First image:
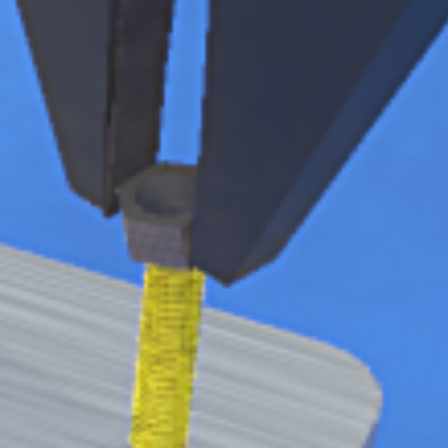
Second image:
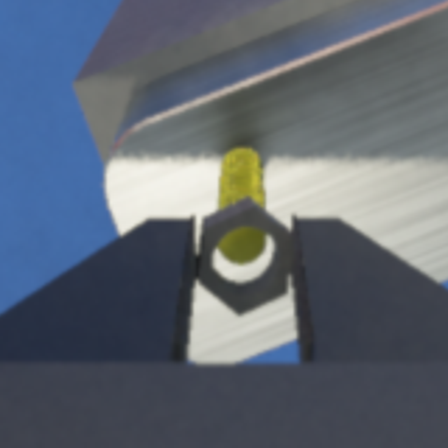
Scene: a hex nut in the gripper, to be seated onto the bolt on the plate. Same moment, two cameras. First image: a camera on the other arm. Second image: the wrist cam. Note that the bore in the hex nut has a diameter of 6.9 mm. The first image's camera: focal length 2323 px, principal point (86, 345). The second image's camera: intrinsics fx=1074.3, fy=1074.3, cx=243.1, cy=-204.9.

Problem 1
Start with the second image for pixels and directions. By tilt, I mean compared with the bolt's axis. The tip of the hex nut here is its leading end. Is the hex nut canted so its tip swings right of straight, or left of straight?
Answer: Left
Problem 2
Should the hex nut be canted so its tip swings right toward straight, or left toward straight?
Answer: Right
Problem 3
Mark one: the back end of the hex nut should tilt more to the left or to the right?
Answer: left
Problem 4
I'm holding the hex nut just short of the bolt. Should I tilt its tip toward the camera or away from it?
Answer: Toward the camera.
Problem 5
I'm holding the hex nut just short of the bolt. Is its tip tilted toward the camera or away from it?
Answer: Away from the camera.
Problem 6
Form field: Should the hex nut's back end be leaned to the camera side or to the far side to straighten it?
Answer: The back end should be leaned 8° to the far side.
